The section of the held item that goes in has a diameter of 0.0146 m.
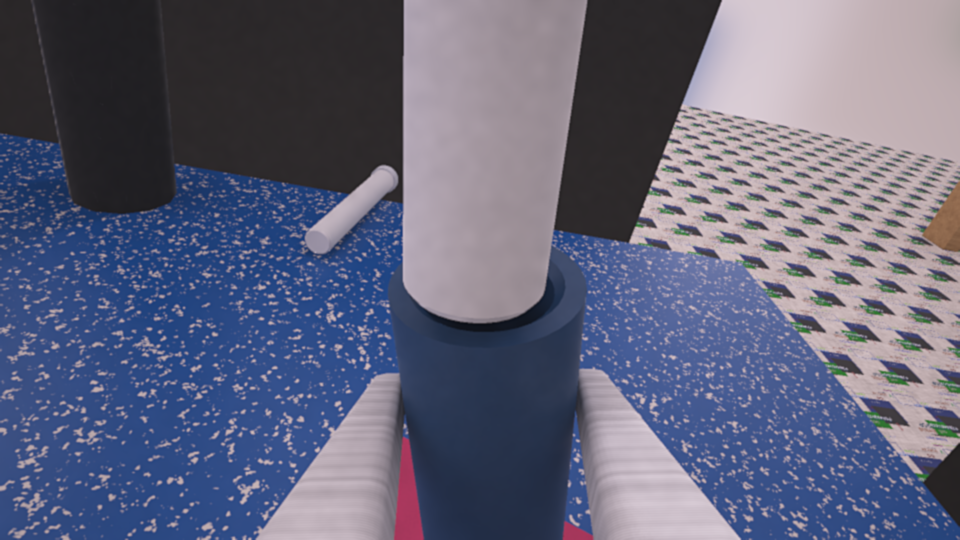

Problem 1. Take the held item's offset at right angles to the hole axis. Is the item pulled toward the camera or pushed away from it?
pulled
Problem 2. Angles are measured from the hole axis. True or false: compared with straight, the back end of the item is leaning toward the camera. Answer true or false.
false
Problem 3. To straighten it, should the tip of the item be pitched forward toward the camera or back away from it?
The tip should be pitched back away from the camera.
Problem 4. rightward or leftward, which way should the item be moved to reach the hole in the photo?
rightward
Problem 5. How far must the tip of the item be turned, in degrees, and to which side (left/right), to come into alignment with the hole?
6 degrees, right
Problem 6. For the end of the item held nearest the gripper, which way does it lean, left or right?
right
